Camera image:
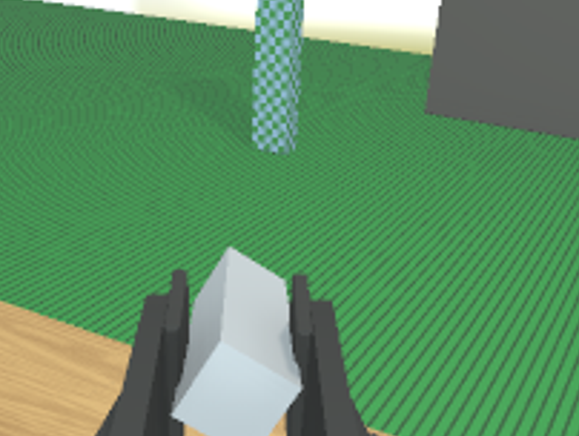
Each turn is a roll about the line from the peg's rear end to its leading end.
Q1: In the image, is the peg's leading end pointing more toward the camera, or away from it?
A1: Away
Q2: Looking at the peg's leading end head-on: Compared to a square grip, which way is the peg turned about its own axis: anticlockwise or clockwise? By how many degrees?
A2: 30° anticlockwise
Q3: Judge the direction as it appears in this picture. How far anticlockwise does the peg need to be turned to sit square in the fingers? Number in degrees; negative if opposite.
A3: +30
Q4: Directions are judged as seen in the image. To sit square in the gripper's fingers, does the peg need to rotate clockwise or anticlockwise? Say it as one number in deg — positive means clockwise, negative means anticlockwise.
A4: -30
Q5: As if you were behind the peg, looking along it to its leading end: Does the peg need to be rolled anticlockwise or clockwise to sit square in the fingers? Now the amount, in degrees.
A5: 30° anticlockwise
